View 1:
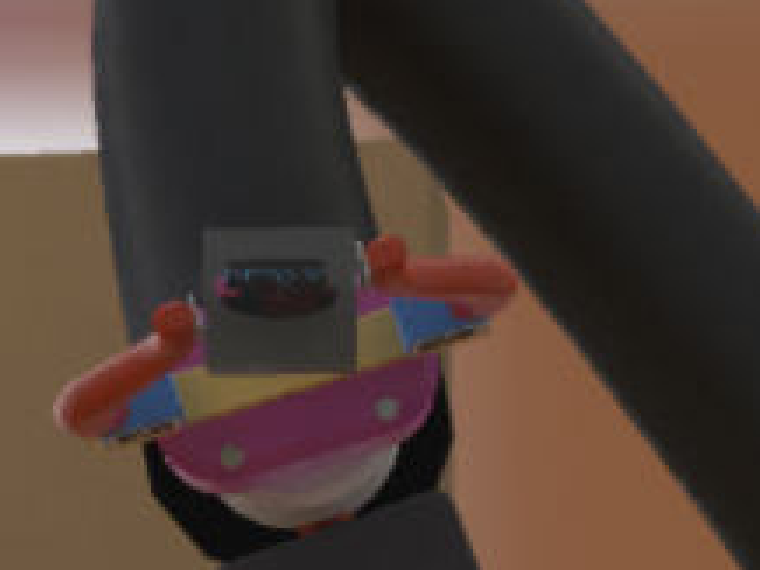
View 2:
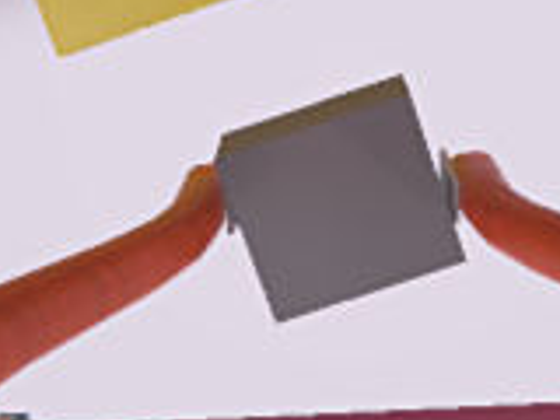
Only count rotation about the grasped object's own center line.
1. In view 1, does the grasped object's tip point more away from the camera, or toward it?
Toward

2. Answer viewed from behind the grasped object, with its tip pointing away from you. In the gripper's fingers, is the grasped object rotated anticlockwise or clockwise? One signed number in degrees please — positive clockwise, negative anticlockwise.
-16
